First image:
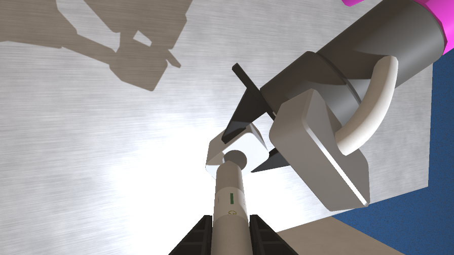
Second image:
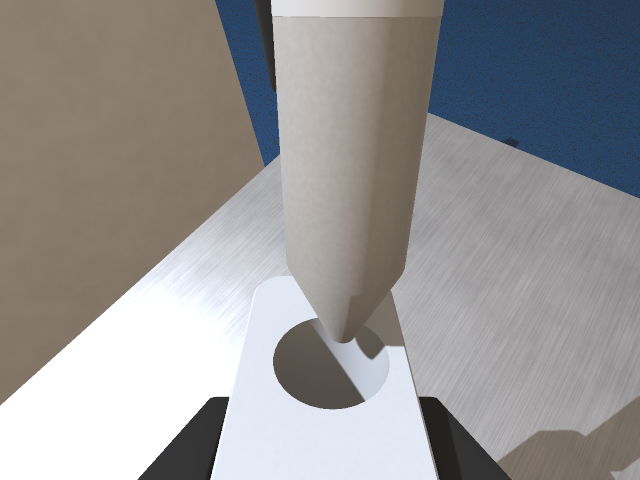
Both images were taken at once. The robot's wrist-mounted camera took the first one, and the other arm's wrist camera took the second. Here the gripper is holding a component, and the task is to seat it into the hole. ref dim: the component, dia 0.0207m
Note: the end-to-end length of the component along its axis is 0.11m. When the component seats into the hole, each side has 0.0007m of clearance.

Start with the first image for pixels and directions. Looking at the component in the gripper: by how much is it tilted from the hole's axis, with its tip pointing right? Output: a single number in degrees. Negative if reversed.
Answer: 0
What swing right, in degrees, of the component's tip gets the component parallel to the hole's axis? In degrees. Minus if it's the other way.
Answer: 0
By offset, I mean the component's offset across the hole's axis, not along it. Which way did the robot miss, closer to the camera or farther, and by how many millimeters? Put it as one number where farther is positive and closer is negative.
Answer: +1.3 mm
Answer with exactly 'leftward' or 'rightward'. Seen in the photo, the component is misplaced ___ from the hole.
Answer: leftward
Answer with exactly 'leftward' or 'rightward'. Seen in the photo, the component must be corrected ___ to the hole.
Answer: rightward
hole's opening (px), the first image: (234, 161)
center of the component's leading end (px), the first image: (228, 163)
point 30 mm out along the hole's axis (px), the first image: (236, 178)
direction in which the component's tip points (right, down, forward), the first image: [-0.01, -0.31, 0.95]
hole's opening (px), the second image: (331, 356)
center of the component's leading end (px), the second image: (342, 333)
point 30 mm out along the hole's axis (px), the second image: (334, 217)
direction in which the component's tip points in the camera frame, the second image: [0.00, 0.85, 0.52]
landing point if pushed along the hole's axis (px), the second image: (341, 336)
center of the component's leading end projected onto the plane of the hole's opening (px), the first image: (228, 162)
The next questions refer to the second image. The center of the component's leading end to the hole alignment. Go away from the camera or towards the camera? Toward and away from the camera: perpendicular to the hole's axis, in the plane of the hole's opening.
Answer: towards
